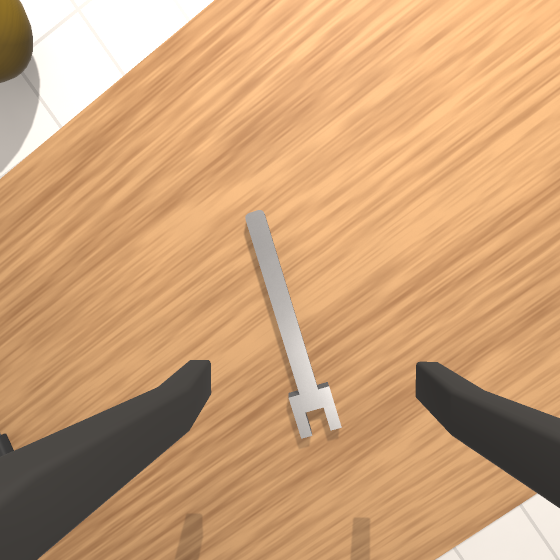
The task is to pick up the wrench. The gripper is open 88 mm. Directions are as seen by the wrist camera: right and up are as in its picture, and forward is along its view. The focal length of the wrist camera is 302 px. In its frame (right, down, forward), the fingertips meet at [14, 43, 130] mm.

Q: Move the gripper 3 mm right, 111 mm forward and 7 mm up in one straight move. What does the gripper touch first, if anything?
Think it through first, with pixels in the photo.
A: Path of the gripper's tip: [312, 379] to [301, 324]
Height above the table: 82 mm to -30 mm
After 83 mm, a finger hits the table at [367, 322].
Answer: The table

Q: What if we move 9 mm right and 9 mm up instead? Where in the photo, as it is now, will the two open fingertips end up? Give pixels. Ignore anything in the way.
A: [231, 358] and [436, 360]

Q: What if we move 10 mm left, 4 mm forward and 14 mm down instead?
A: [190, 407] and [388, 409]
